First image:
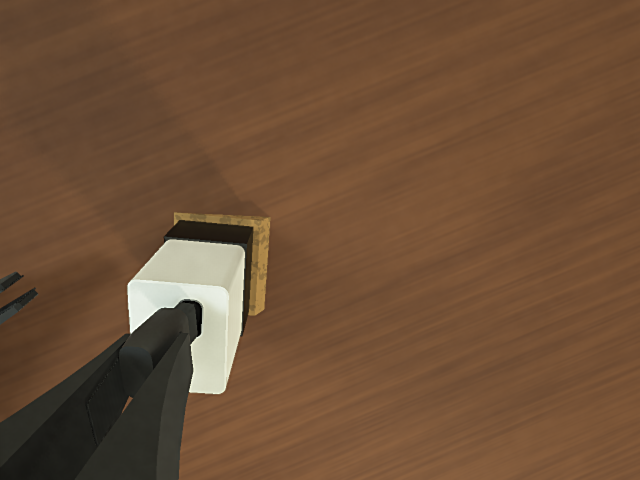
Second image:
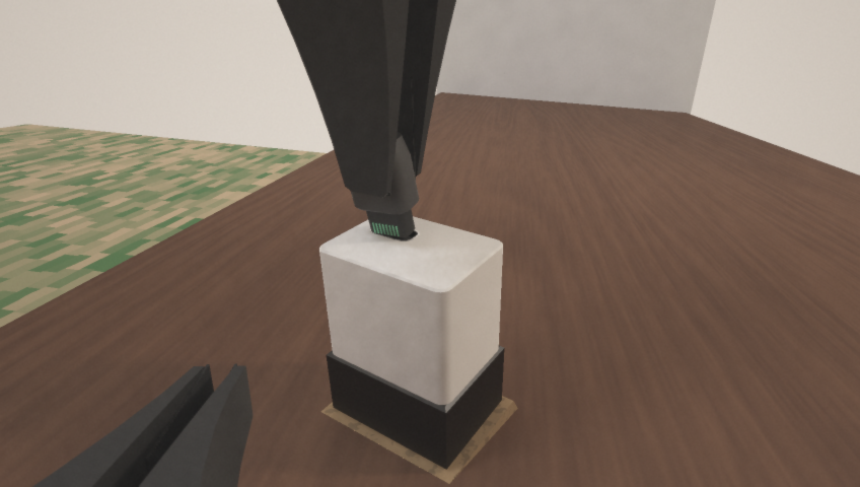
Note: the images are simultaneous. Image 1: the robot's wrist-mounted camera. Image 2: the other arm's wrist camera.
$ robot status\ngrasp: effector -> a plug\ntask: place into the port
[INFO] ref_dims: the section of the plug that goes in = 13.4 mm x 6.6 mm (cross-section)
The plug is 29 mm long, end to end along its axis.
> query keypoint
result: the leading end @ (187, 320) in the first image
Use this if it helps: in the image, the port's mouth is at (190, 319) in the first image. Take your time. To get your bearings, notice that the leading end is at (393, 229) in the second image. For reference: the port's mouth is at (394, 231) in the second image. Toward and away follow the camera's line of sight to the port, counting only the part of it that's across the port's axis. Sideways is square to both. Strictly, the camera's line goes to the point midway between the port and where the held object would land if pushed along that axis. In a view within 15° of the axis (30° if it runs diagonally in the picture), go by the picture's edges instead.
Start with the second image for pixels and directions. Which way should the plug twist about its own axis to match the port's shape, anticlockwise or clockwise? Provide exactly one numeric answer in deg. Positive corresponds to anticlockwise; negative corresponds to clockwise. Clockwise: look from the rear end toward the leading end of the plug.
-6

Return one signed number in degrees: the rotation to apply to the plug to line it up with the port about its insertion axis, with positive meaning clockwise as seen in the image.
6

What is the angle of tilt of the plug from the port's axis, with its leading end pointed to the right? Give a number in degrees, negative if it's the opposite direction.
9

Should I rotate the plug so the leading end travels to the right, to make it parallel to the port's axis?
no

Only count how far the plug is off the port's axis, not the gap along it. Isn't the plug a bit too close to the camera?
Yes

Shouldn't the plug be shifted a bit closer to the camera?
No

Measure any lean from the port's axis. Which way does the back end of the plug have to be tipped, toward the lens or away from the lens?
Away from the lens

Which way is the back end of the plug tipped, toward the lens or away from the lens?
Toward the lens
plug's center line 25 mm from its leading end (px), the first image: (146, 364)
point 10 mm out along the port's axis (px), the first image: (181, 336)
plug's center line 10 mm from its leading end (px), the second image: (386, 200)
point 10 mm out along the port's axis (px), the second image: (393, 200)
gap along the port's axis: 1.0 mm
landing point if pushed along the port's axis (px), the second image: (393, 232)
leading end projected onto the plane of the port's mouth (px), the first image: (188, 319)
